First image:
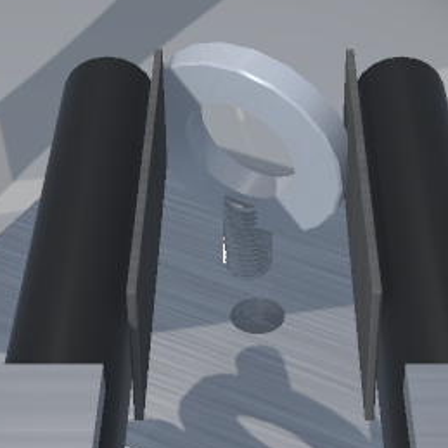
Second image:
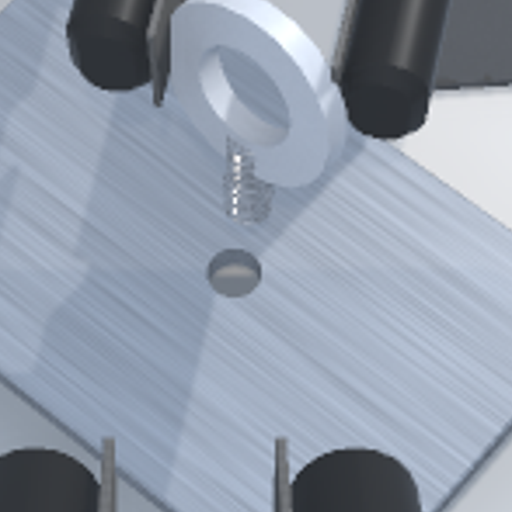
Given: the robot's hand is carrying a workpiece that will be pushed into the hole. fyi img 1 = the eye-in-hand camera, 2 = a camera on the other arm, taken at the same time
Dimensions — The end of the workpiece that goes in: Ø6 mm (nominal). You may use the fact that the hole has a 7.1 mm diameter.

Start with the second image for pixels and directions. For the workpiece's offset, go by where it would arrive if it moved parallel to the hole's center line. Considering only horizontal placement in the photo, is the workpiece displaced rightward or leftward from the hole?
It's displaced rightward.
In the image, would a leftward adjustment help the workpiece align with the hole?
Yes
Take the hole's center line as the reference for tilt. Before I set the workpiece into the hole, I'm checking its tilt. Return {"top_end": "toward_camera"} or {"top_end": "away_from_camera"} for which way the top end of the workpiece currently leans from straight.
{"top_end": "away_from_camera"}
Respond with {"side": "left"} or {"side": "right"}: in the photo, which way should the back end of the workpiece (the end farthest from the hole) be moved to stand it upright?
{"side": "left"}
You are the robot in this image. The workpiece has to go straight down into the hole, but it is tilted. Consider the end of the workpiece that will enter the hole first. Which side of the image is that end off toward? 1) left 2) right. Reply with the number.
1
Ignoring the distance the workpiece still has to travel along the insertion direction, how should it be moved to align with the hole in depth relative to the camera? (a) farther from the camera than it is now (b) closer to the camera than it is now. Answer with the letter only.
b
